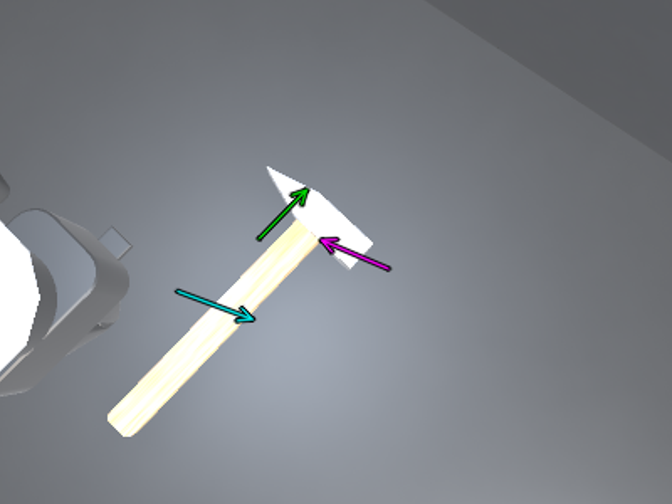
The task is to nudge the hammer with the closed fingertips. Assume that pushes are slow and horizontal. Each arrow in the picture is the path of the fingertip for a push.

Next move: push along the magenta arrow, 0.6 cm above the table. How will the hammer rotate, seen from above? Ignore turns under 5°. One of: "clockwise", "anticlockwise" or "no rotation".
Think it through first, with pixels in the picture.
The push goes from (388, 268) to (322, 240).
In the picture, it goes mostly left.
The center of mass is at (310, 234).
The push's line passes through the center of mass.
Pushing left, through the center of mass, slides it with almost no turn.
Answer: no rotation
